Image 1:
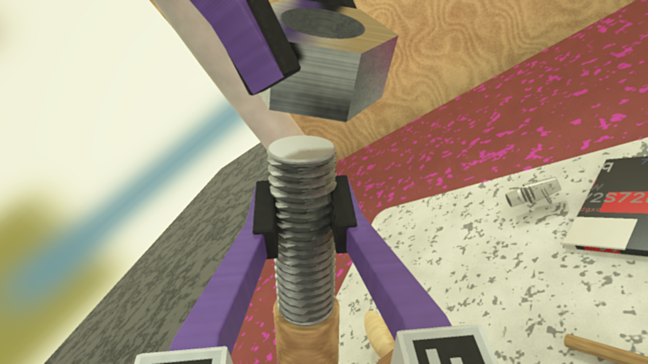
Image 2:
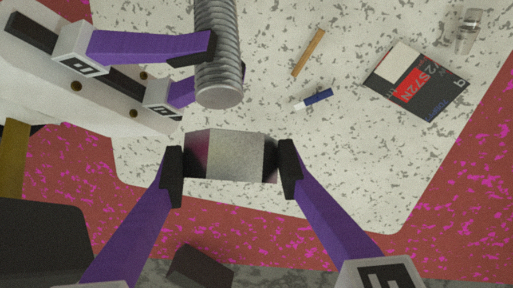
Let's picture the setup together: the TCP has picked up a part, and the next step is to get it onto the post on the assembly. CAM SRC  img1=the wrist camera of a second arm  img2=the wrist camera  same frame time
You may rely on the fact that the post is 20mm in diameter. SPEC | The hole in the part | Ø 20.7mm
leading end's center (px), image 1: (313, 86)
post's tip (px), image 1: (301, 146)
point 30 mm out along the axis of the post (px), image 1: (297, 32)
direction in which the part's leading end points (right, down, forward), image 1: [-0.14, 0.76, 0.63]
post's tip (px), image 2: (219, 99)
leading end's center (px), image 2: (233, 136)
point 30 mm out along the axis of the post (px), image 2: (222, 171)
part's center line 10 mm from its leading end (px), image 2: (231, 162)
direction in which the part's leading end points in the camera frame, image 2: [0.07, -0.99, 0.14]
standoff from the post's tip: 15.9 mm
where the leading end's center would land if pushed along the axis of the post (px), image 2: (231, 100)
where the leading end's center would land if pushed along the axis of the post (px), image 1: (314, 142)

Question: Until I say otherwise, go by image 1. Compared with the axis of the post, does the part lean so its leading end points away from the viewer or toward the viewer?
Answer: away

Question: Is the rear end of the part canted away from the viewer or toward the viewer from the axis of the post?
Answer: toward

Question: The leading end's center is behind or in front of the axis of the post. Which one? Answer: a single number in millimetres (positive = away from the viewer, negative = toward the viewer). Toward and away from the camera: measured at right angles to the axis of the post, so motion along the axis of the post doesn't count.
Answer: 3.2

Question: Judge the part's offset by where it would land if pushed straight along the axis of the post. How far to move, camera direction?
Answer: 3.2 mm toward the camera.

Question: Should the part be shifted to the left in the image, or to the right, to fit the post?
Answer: It should be shifted to the left.

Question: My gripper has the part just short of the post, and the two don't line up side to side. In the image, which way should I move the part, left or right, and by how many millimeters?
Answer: Left, 3.8 mm

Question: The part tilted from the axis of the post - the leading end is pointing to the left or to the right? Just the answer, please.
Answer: left

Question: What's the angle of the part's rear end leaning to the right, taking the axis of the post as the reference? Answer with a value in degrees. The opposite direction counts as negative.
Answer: 8
